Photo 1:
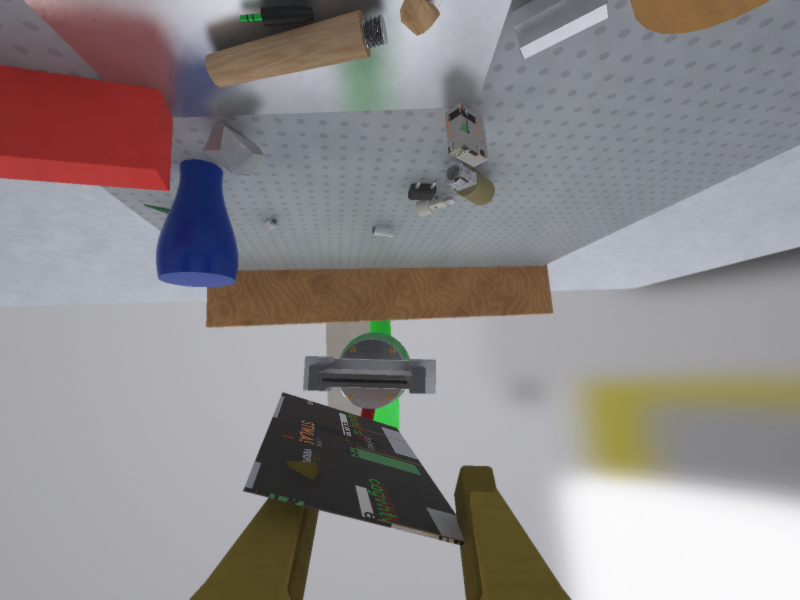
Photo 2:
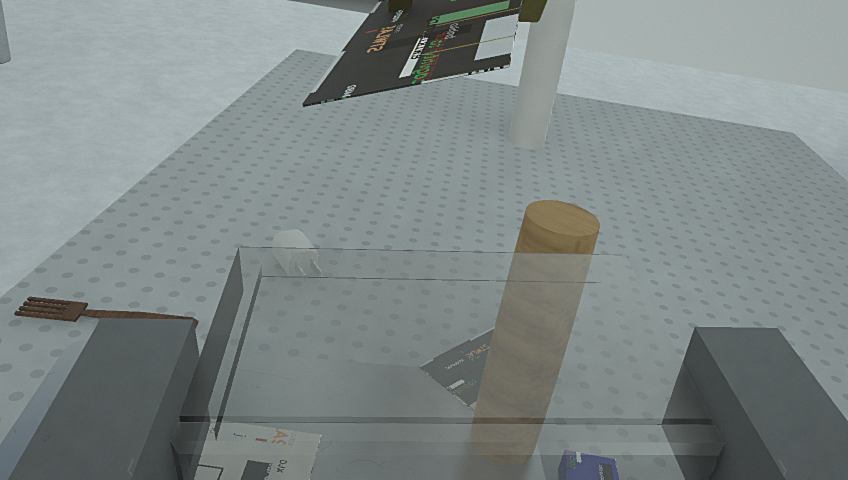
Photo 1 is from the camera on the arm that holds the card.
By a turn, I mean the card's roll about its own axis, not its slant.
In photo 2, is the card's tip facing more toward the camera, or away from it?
Toward
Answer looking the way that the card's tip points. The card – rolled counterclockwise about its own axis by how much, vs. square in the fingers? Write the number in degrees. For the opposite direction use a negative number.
-19
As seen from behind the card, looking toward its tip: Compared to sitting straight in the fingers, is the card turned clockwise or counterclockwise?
Clockwise
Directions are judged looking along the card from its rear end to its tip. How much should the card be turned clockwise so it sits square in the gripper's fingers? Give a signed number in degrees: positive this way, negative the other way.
-19
